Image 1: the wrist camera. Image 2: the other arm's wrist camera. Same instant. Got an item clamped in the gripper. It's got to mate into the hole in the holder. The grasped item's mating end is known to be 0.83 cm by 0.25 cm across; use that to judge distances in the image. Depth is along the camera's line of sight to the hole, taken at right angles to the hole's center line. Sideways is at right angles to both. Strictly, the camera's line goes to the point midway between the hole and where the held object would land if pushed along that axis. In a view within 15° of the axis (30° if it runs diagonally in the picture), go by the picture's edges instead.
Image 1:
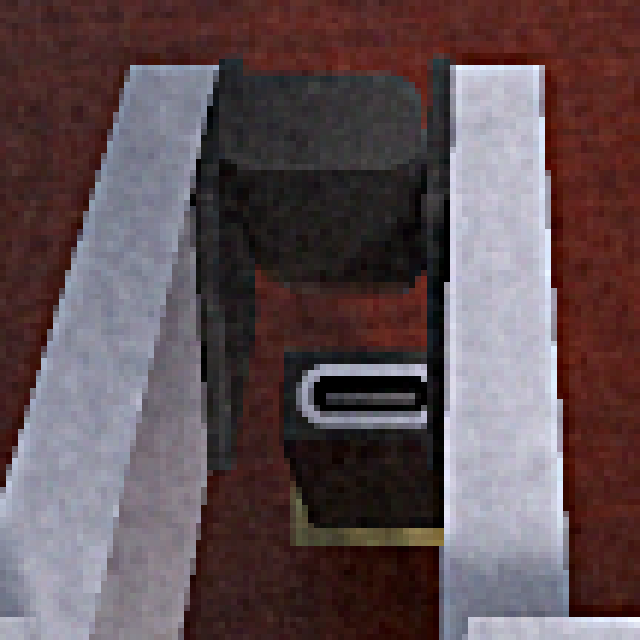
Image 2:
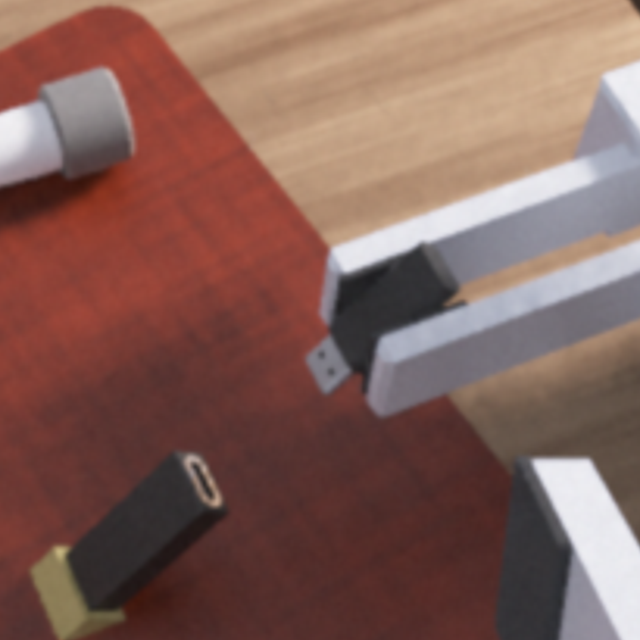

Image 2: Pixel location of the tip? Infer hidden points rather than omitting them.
x=317, y=376
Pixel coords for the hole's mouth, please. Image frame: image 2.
x=202, y=480
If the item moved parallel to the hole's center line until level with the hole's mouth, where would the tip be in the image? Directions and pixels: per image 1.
x=370, y=394
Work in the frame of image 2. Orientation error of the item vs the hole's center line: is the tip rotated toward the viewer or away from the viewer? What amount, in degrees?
0°
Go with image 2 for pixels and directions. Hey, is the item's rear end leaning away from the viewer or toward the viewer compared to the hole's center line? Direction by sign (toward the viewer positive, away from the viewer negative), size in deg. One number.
0
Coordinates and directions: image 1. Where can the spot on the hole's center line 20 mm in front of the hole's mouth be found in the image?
x=357, y=322
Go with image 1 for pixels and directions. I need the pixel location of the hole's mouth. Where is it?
x=370, y=394
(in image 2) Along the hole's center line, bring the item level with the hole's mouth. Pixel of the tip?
x=202, y=480
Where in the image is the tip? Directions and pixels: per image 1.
x=349, y=277
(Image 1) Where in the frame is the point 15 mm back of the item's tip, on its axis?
x=335, y=203
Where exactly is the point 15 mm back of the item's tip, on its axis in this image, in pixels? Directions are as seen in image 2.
x=380, y=320
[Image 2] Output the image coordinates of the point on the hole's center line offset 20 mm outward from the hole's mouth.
x=276, y=413
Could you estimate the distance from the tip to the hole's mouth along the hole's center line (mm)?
30
